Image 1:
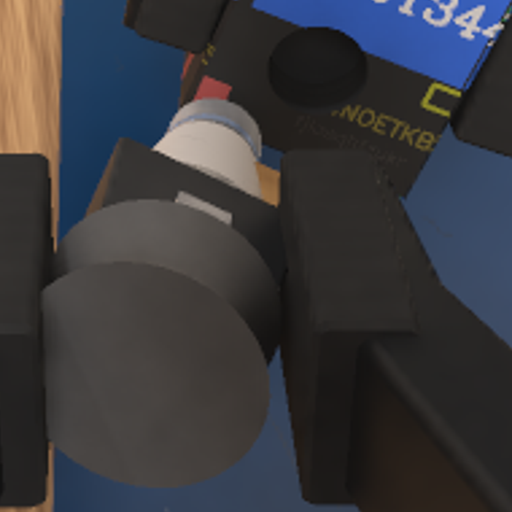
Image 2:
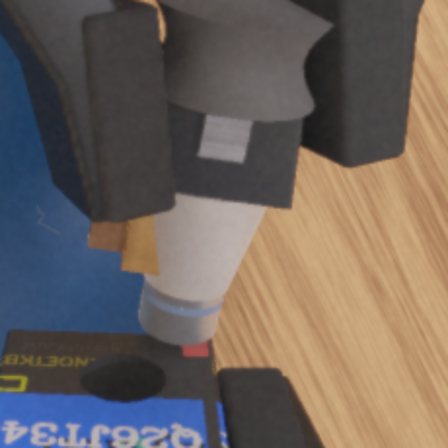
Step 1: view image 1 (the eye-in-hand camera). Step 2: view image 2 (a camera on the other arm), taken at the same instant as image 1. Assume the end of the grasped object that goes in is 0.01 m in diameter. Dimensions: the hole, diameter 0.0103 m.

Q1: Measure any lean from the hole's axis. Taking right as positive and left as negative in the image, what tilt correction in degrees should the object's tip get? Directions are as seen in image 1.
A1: -6°
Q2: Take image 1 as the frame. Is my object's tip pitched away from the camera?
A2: Yes.
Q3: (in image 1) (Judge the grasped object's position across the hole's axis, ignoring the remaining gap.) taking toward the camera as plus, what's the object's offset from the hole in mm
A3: -8 mm
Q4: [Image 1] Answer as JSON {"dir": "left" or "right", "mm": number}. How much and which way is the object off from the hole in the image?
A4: {"dir": "left", "mm": 11}
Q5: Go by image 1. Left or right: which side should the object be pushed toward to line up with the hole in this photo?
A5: right
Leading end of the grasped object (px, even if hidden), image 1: (215, 139)
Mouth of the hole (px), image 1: (317, 71)
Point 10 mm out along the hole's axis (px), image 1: (321, 120)
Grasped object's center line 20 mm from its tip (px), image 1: (184, 235)
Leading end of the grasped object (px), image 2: (176, 324)
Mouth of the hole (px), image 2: (122, 377)
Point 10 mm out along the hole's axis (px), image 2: (124, 302)
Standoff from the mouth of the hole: 1 mm
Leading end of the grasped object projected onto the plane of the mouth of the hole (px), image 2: (175, 329)
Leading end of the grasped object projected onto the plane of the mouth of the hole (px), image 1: (215, 135)
